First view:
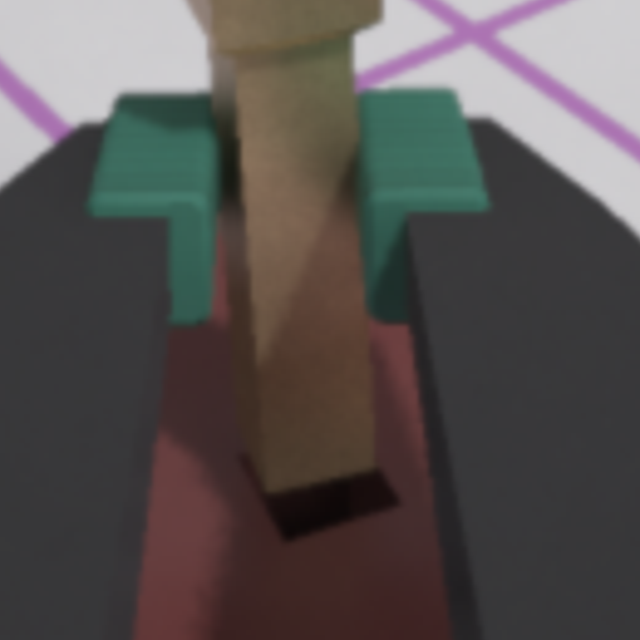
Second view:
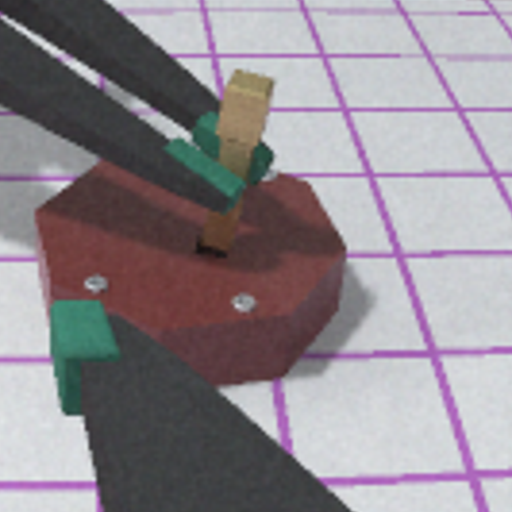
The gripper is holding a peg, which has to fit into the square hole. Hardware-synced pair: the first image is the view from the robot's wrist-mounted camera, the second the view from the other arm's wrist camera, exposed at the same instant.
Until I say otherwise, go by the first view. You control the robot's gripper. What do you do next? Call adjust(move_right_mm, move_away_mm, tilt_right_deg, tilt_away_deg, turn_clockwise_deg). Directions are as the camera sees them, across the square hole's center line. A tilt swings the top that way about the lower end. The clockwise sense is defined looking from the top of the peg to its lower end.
adjust(0.9, -1.0, 3, -7, -6)
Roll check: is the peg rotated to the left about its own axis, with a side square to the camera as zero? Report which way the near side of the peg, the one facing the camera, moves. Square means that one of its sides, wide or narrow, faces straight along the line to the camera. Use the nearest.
no
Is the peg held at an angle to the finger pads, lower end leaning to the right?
yes
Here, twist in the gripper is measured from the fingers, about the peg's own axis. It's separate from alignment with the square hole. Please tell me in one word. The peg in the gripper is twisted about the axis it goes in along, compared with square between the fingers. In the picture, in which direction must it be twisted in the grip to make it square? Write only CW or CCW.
CW
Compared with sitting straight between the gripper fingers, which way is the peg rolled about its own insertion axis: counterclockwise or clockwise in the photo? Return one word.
counterclockwise
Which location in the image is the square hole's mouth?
x=318, y=480
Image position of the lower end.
x=305, y=446
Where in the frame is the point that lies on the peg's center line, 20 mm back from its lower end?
x=288, y=186
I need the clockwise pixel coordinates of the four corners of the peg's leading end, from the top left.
x=237, y=426, x=342, y=402, x=375, y=468, x=266, y=493
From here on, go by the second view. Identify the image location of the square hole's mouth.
x=212, y=246
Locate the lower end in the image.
x=218, y=239
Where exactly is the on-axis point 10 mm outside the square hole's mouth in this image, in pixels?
x=214, y=214
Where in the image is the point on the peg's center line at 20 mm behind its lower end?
x=232, y=175
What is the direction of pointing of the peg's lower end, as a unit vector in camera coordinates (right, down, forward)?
[-0.06, 0.81, 0.58]
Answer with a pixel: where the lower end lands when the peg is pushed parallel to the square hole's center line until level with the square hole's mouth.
x=217, y=246
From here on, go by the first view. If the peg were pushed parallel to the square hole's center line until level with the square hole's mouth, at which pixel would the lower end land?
x=305, y=469
